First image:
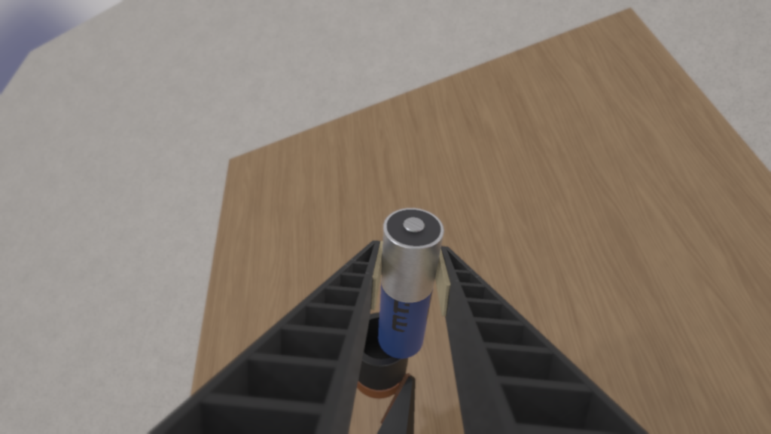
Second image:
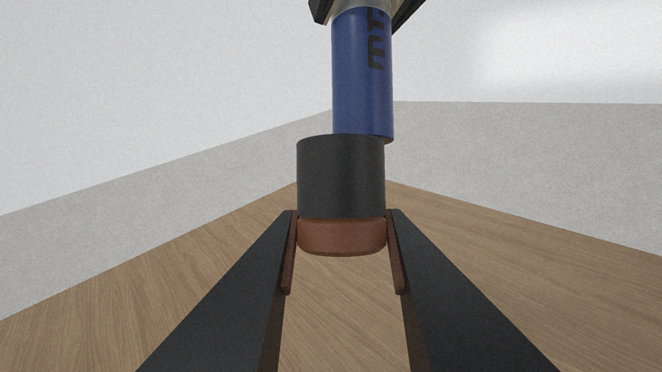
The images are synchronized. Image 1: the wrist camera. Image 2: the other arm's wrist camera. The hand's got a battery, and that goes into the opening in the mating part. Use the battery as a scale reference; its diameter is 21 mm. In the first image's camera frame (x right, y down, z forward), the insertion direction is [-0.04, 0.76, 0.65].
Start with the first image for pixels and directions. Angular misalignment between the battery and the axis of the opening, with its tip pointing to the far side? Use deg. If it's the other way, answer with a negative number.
0
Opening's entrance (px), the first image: (380, 337)
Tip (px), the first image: (400, 337)
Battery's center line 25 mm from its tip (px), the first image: (404, 305)
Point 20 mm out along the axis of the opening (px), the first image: (382, 311)
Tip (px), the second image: (363, 142)
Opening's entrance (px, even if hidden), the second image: (340, 143)
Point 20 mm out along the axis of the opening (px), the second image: (339, 83)
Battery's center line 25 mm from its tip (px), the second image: (361, 71)
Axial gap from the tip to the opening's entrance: 1.0 mm
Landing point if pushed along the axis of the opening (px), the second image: (363, 145)
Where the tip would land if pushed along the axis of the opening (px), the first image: (400, 339)
